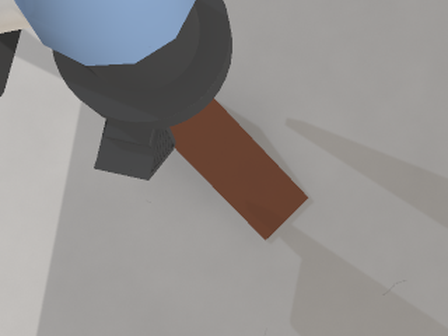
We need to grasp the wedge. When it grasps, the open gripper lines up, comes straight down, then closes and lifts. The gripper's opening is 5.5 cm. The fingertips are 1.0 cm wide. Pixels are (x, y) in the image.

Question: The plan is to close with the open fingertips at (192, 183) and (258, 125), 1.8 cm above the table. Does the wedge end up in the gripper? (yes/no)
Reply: yes
